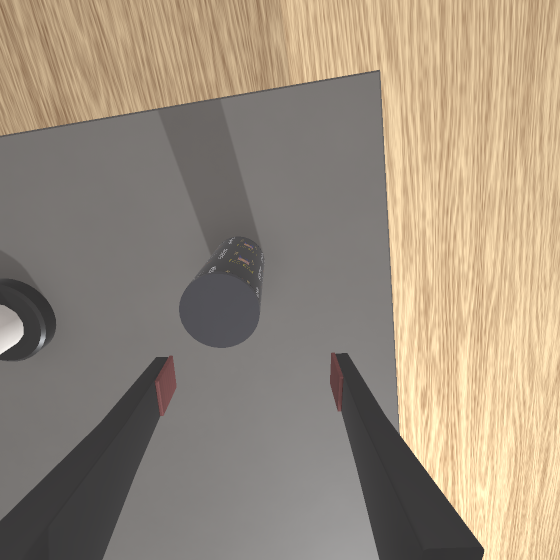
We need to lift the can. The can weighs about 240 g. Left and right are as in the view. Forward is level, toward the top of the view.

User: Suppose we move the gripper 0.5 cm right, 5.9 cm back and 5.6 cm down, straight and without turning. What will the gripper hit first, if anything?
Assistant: Nothing

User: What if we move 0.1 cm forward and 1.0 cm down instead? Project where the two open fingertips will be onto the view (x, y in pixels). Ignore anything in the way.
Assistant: [180, 358] and [326, 355]

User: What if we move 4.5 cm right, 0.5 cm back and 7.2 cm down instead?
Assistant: [274, 315] and [377, 313]
